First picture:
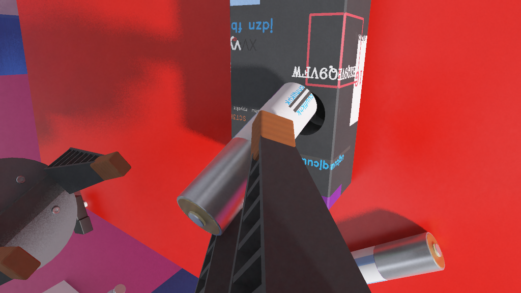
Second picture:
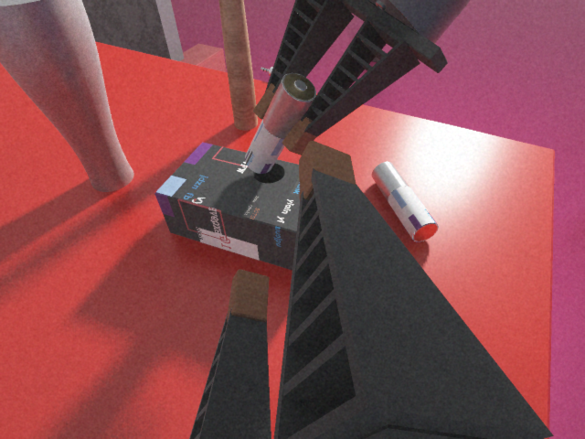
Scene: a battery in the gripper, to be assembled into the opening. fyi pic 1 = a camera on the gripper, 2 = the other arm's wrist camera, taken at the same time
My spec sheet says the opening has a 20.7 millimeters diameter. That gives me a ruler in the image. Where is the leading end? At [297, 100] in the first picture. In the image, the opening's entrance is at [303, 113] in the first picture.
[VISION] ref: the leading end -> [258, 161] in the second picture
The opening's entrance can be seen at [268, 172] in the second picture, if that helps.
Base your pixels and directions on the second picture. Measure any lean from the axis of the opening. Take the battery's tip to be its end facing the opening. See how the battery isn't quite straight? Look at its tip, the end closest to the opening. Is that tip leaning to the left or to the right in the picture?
Left
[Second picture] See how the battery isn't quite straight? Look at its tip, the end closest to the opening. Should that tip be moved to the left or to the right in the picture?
Right
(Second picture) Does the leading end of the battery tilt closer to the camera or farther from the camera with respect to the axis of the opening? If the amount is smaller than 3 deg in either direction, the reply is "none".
Farther
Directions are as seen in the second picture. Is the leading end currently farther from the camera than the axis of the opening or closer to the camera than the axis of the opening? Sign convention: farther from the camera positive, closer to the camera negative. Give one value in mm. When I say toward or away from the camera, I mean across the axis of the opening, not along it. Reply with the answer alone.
3.2
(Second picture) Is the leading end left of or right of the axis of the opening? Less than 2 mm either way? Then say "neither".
Left
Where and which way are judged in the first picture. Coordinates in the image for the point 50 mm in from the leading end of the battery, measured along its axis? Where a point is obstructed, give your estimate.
[227, 183]
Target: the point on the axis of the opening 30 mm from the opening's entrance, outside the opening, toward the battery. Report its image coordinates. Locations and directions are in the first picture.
[270, 126]
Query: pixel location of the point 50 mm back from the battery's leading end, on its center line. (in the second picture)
[288, 107]
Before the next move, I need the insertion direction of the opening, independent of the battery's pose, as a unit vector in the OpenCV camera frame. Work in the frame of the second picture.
[0.01, 0.68, 0.73]
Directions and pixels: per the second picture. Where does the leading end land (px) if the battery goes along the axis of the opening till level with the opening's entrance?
[259, 170]
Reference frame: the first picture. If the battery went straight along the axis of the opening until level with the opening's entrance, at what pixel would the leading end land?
[304, 98]
